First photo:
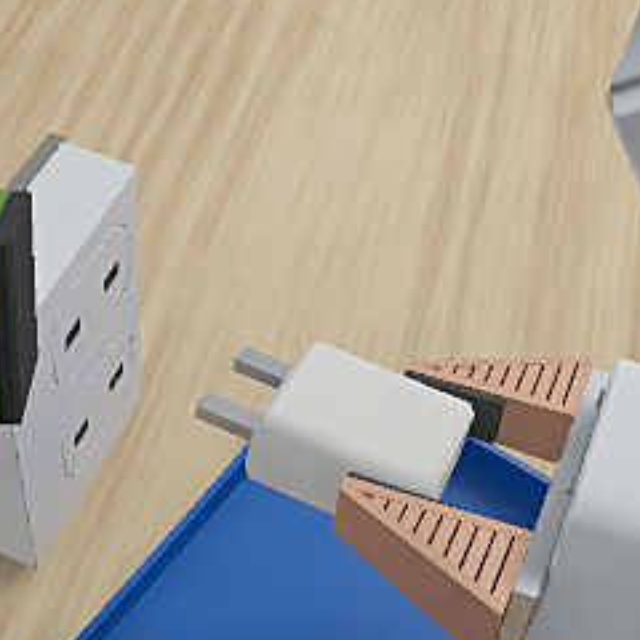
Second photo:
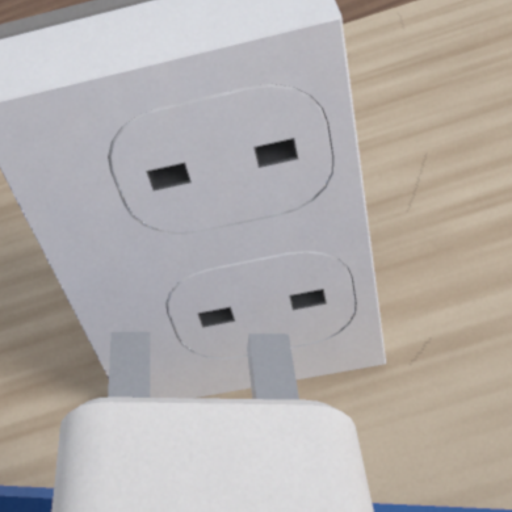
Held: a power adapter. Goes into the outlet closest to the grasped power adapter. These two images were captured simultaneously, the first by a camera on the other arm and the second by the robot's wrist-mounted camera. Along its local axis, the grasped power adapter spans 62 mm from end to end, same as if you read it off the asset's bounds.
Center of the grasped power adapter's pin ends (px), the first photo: (219, 380)
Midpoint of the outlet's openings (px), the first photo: (92, 305)
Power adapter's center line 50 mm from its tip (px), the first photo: (400, 457)
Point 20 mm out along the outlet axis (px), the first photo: (159, 331)
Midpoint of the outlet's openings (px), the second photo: (222, 165)
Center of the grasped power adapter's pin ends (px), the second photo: (198, 338)
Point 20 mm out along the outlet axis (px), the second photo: (234, 237)
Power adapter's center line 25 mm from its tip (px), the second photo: (207, 490)
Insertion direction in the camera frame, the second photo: [-0.02, -0.63, 0.78]
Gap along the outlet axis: 40.9 mm
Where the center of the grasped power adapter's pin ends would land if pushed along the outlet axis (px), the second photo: (181, 169)
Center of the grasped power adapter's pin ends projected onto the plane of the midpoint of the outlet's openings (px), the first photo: (77, 324)
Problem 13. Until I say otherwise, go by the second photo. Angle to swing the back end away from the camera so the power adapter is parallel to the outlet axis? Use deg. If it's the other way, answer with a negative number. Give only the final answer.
0
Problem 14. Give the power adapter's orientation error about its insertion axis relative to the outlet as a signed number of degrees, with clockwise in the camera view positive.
16°
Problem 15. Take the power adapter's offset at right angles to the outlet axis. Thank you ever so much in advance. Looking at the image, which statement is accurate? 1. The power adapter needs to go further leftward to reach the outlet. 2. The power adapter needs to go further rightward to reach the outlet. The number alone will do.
2
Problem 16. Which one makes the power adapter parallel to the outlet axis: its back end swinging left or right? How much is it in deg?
Right, 2°
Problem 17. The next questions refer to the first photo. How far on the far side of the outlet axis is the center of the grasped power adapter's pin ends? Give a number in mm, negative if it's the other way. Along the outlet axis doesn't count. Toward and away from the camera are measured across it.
-5.6
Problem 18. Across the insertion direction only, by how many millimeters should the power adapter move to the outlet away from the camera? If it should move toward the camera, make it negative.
+5.6 mm
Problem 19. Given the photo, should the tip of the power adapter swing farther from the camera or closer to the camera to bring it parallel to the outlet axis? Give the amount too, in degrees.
Closer, 1°
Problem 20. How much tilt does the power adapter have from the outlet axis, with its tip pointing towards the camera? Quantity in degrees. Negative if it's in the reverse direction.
-1
